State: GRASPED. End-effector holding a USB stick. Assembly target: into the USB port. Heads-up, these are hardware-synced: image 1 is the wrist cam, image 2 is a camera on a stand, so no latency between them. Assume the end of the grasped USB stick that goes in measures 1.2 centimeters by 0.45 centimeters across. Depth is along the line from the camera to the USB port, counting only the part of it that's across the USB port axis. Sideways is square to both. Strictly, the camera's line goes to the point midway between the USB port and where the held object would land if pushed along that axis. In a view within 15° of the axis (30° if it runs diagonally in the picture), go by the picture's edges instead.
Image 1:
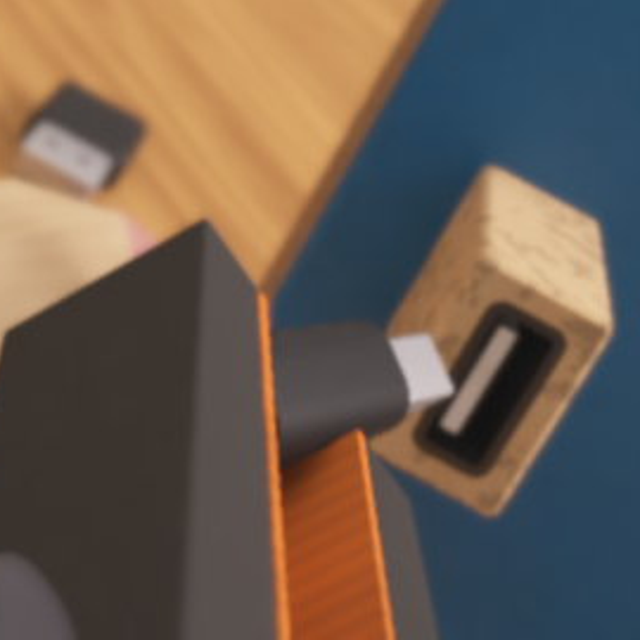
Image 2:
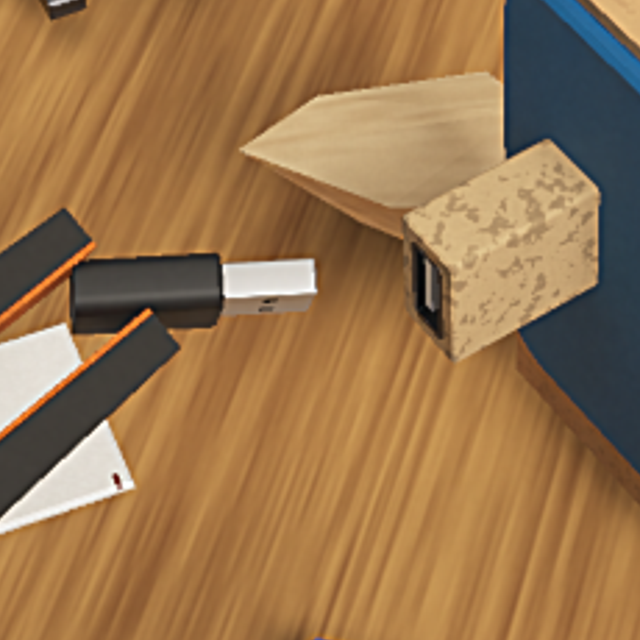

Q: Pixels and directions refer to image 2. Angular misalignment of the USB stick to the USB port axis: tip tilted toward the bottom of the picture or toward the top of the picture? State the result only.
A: down
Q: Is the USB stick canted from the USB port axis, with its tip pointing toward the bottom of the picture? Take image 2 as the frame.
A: yes
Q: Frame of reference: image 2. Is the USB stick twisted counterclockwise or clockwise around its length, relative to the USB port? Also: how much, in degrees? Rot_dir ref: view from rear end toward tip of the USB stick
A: 31° clockwise
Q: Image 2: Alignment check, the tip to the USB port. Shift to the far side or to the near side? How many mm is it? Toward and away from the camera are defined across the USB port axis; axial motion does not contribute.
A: 5.4 mm to the near side
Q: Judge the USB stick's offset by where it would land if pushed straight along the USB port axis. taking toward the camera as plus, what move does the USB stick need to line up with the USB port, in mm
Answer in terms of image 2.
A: +5.4 mm
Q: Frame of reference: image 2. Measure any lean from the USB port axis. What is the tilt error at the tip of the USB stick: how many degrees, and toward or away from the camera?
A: 12° toward the camera
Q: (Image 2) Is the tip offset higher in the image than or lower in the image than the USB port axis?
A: higher
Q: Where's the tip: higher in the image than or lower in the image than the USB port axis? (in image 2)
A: higher
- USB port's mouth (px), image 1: (488, 390)
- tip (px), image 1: (371, 395)
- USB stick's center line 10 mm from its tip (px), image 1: (309, 408)
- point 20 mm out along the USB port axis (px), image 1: (485, 519)
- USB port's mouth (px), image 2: (427, 290)
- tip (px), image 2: (311, 285)
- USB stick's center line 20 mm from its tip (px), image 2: (155, 293)
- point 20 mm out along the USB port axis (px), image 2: (296, 362)
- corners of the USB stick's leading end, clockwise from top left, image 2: (314, 258), (317, 293), (307, 311), (305, 277)
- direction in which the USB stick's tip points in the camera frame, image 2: [0.99, -0.03, 0.13]
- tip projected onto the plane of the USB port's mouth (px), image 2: (386, 244)
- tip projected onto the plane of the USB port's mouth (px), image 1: (382, 330)
